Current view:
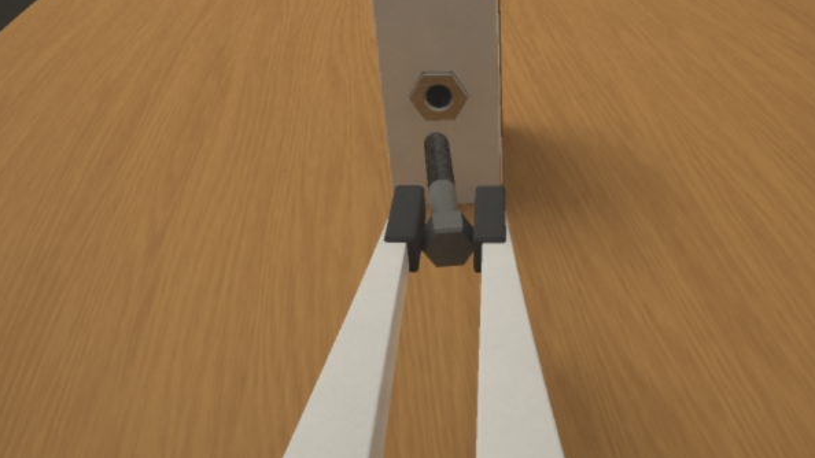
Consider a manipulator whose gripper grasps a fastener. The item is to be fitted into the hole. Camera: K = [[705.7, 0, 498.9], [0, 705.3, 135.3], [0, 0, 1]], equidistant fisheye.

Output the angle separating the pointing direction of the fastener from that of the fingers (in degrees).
7.9°
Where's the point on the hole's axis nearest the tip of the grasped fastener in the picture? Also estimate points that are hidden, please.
(429, 152)
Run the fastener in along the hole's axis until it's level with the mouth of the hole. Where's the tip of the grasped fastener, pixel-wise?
(444, 88)
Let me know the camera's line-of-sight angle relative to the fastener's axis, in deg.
30.2°
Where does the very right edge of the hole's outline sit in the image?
(451, 99)
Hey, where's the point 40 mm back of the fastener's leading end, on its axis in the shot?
(449, 248)
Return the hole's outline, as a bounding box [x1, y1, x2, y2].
[425, 86, 451, 109]
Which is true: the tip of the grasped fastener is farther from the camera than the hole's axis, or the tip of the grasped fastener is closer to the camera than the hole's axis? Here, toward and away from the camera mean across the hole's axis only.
Closer
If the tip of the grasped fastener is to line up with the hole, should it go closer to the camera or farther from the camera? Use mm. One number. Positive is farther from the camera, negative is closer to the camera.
3.1
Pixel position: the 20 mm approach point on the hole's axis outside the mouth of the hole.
(432, 134)
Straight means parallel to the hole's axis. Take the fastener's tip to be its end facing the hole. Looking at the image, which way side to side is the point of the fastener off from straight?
Left
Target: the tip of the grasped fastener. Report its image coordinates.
(436, 142)
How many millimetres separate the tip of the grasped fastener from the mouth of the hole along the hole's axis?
29.0 mm
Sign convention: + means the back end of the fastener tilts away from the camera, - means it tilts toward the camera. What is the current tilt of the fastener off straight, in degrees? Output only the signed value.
-1.5
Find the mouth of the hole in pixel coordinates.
(438, 97)
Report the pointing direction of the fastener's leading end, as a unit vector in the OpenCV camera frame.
[-0.14, -0.49, 0.86]
